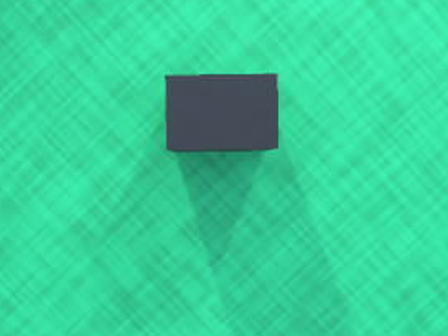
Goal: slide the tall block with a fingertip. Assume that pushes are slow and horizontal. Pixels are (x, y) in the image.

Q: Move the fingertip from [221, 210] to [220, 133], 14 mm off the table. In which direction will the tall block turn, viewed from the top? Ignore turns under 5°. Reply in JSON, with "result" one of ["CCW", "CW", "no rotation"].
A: {"result": "no rotation"}
